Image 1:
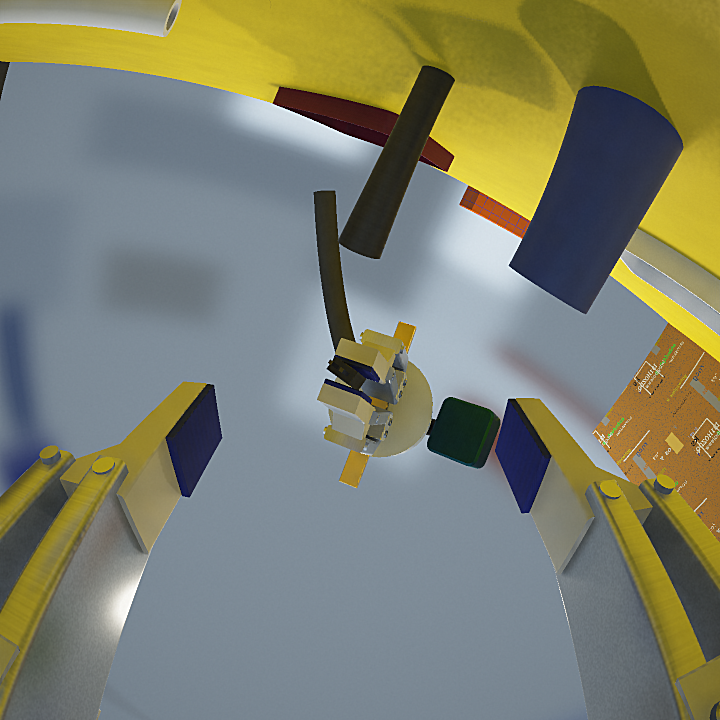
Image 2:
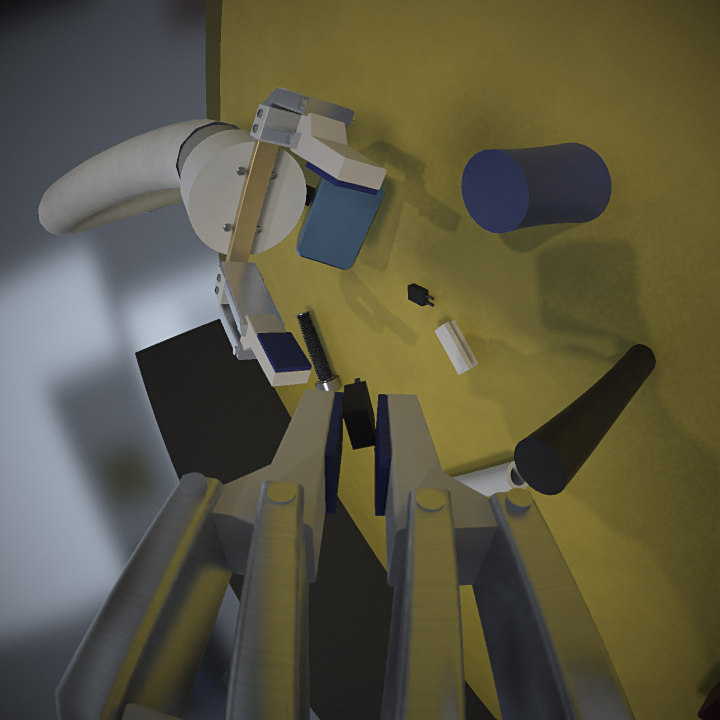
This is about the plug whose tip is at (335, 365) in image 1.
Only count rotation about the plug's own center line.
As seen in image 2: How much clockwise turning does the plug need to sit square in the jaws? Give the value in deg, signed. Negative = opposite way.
16

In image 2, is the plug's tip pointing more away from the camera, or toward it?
away
